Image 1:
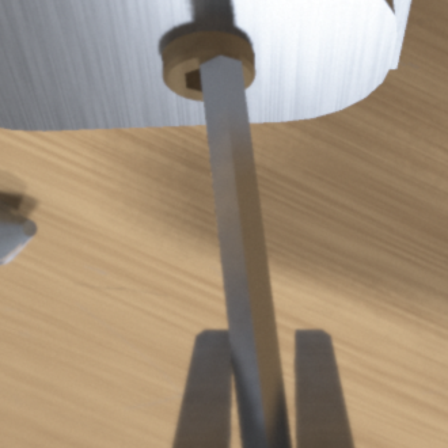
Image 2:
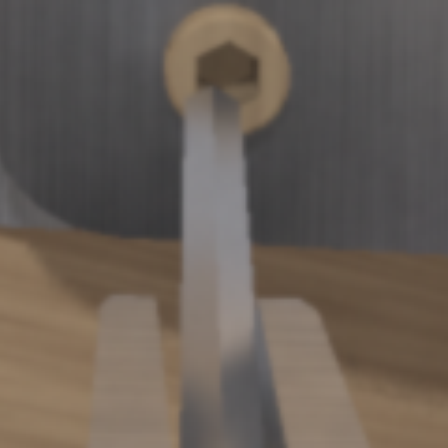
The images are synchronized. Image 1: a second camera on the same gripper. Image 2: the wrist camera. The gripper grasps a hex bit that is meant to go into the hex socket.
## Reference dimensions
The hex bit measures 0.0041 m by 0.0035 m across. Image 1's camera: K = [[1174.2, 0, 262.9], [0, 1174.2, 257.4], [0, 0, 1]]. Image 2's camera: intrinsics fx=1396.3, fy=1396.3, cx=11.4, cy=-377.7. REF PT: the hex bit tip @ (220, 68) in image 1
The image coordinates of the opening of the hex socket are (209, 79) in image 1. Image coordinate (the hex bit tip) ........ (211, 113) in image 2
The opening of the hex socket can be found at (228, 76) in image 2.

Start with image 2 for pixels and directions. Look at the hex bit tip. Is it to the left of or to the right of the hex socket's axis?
Left

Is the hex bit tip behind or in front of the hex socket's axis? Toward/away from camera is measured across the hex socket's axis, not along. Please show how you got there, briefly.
Image 2: tip at (211, 113), hex socket at (228, 76)
Image 1: tip at (220, 68), hex socket at (209, 79)
Let g be the gap along the axis, d the offset away from image 2's camera, and s the offset to the right in image 2
s ≈ -1.6 mm
In image 2 it looks 1.9 mm out along the axis: 0.3 g + 0.95 d + 0.03 s = 1.9
In image 1 it looks -0.9 mm out along the axis: 0.85 g - 0.51 d + 0.14 s = -0.9
Solving: g = 0.4 mm, d = 1.9 mm
Answer: Behind

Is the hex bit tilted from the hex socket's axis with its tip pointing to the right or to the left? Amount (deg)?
Right, 5°

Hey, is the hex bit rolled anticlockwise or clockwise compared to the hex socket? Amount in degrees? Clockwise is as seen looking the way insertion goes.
Anticlockwise, 1°

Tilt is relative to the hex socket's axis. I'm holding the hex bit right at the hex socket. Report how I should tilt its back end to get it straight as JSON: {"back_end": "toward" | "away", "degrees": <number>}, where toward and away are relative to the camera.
{"back_end": "toward", "degrees": 7}
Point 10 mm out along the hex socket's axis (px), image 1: (213, 181)
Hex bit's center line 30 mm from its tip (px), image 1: (259, 387)
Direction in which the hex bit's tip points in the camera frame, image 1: [-0.11, -0.85, 0.51]
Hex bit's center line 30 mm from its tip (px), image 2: (220, 425)
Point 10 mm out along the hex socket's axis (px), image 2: (242, 129)
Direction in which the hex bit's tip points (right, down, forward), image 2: [0.13, -0.12, 0.98]
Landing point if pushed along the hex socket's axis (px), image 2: (211, 111)
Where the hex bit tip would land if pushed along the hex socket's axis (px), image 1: (220, 65)

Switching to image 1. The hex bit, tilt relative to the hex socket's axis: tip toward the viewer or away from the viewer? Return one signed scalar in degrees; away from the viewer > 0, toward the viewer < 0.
8
